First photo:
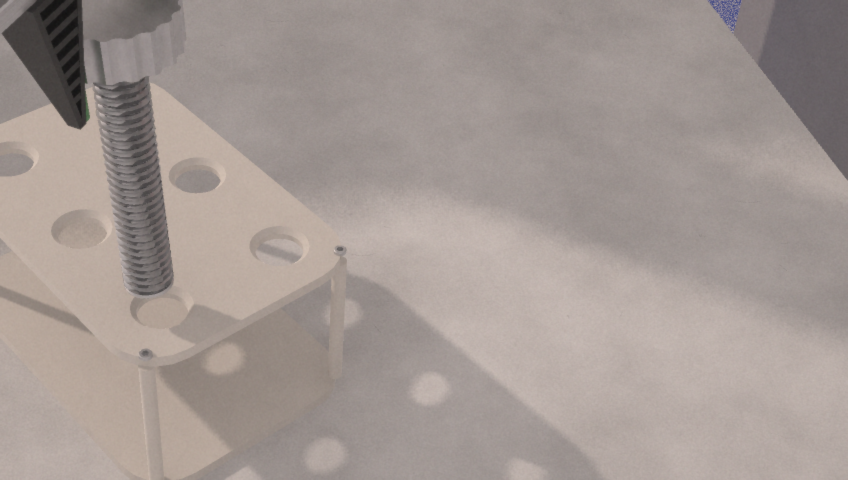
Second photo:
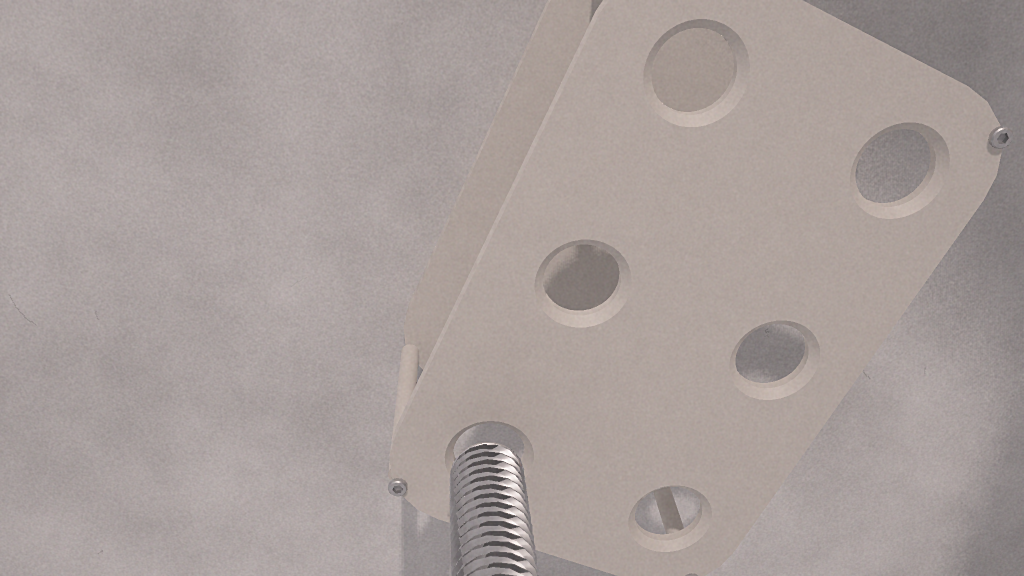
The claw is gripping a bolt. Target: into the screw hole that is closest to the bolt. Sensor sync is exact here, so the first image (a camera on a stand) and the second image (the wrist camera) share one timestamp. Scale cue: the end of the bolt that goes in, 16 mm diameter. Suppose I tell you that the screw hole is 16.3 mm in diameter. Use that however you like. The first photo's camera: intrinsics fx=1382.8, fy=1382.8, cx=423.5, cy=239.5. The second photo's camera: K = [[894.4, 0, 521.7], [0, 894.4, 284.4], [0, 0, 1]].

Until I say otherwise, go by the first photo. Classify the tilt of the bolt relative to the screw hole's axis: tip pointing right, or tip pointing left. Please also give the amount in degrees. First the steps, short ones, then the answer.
Tip at (149, 283)
50 mm back along its center line: (131, 154)
If it were straight, that would be at (138, 158)
The difference has a component of 7.5 px left
At about 3.52 px/mm, that's 7.5 / 3.52 = 2.1 mm
Its tail end leans asin(2.1 / 50) = 2° that way, so its tip points right
So: Right, 2°

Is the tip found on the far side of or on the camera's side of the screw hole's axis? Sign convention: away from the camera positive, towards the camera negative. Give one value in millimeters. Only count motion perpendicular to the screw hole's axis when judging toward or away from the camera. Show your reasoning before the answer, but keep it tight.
The first photo: tip at (149, 283), screw hole at (162, 306)
The second photo: tip at (486, 471), screw hole at (489, 458)
Let g be the gap along the axis, d the offset away from the first photo's camera, and s the offset to the right in the first photo
s ≈ -3.4 mm
In the first photo it looks 7.5 mm out along the axis: 0.71 g + 0.7 d = 7.5
In the second photo it looks 2.8 mm out along the axis: 0.6 g - 0.43 d + 0.68 s = 2.8
Solving: g = 9.4 mm, d = 1.2 mm
So: 1.2

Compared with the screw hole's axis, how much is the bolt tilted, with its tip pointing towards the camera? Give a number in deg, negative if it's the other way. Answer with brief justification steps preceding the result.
If it were straight, the bolt would be seen about 46° from end-on
It's seen about 49° from end-on
Its tail end leans 49 - 46 = 3° away from the camera, so its tip points towards the camera
So: 3

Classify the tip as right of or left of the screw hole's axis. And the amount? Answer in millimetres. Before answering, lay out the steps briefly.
Tip at (149, 283), screw hole at (162, 306)
Gap along the axis ≈ 9.3 mm
Pushed straight in, it lands at (151, 304)
Its miss has a component of 10.8 px left
Scale that way ≈ 3.21 px/mm
Offset = 10.8 / 3.21 = 3.4 mm
So: Left, 3.4 mm
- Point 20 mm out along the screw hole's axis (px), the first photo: (158, 260)
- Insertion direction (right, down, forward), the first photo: [-0.07, 0.74, 0.67]
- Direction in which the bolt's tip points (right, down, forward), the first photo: [-0.02, 0.77, 0.64]
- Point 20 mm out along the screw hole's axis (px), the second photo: (492, 517)
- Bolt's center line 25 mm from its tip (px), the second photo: (492, 547)
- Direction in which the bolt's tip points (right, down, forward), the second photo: [-0.08, -0.38, 0.92]
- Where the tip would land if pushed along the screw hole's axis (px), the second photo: (485, 445)

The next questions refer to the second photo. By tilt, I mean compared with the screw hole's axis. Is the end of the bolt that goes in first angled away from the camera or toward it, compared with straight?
away

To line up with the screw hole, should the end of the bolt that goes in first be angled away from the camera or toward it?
toward
